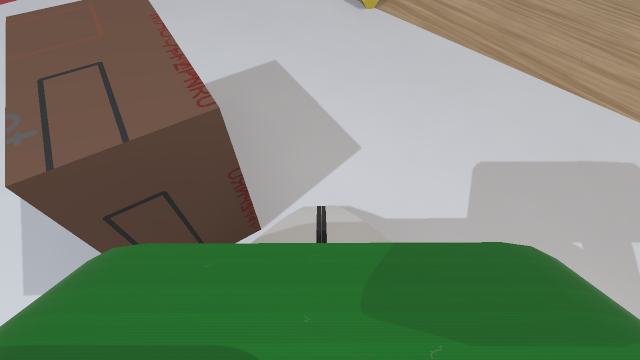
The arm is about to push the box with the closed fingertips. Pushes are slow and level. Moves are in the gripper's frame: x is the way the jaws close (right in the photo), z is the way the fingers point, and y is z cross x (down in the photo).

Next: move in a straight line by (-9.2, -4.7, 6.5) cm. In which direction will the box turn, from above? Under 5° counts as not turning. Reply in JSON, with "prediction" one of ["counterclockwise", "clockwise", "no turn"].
{"prediction": "counterclockwise"}
